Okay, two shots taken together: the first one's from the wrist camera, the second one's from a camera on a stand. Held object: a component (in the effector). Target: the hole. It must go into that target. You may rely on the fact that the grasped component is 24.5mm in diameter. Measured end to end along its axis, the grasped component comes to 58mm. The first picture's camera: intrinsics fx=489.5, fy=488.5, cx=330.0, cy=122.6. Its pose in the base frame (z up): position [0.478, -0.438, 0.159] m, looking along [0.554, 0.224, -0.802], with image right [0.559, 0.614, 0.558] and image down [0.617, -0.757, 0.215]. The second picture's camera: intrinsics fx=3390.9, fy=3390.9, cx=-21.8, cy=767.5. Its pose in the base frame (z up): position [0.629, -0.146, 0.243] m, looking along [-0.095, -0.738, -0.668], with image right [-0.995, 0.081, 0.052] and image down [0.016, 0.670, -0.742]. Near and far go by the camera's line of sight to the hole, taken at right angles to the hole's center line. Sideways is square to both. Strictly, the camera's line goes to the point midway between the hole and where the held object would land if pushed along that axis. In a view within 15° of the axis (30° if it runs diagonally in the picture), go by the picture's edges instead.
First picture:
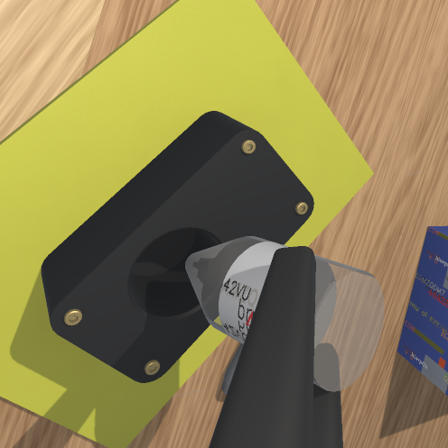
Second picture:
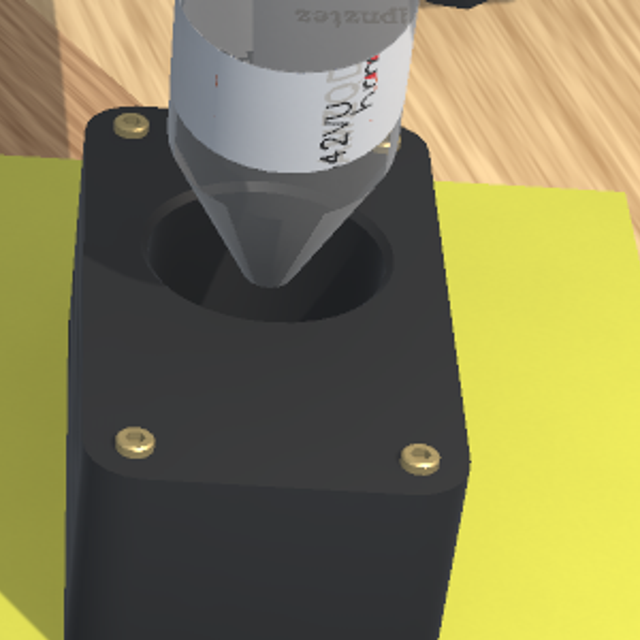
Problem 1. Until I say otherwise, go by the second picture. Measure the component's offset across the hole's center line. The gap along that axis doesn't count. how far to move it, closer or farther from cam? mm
farther, 5 mm
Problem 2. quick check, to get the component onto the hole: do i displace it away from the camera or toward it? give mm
away from the camera, 5 mm
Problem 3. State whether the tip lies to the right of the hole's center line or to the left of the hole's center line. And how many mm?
0 mm
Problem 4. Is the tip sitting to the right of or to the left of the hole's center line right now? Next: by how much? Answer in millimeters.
0 mm
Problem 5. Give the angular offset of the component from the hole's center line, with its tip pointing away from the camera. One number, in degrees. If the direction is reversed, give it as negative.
16
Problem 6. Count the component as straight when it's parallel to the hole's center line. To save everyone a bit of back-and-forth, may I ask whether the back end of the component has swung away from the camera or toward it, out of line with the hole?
Toward
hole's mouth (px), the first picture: [180, 274]
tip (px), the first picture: [194, 263]
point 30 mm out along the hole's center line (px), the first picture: [219, 332]
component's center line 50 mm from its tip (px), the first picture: [321, 317]
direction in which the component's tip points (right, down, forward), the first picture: [-0.74, -0.05, 0.67]
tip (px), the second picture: [268, 266]
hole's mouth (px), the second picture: [267, 249]
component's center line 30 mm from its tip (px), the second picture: [288, 78]
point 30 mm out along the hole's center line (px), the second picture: [297, 13]
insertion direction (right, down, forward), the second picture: [-0.05, 0.74, 0.67]
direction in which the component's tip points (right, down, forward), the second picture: [0.00, 0.53, 0.85]
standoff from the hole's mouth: 1 mm
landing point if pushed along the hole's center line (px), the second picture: [267, 274]
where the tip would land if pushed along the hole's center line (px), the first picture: [193, 261]
